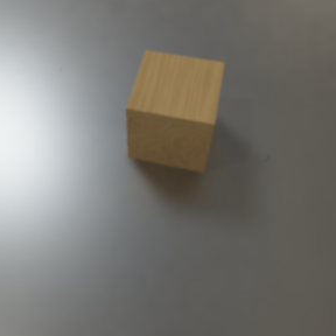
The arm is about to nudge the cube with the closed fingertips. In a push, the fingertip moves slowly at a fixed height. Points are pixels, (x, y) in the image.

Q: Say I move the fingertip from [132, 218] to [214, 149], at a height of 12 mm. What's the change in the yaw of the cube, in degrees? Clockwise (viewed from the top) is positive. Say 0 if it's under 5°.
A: -34
